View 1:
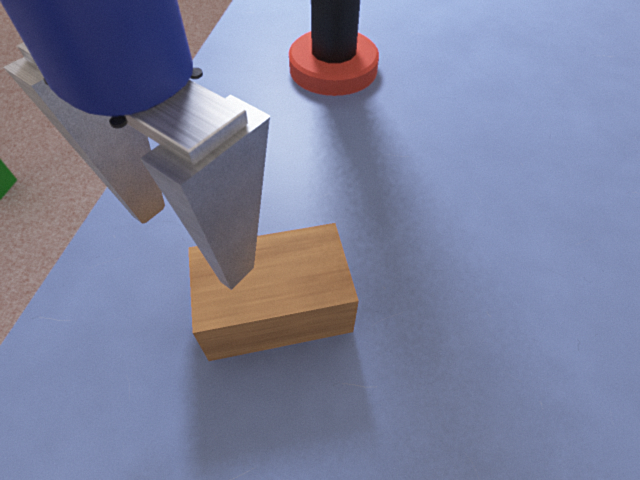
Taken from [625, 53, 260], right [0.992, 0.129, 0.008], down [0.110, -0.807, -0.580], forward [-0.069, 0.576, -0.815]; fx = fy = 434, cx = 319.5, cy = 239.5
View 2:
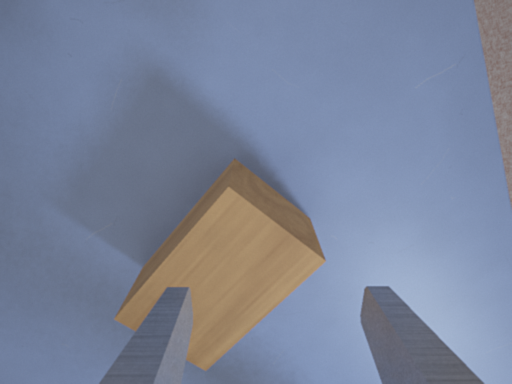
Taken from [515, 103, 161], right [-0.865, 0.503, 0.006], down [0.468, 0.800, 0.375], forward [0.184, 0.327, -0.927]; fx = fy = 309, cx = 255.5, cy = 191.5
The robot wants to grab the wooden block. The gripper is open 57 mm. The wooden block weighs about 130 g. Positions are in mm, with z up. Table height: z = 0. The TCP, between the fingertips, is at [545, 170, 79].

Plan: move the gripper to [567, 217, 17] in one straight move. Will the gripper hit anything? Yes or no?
Yes

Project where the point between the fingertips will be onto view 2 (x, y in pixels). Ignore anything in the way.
[275, 298]

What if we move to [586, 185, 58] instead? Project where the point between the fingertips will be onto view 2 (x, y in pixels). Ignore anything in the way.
[208, 329]

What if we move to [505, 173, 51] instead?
[365, 216]

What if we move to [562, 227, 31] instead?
[293, 324]
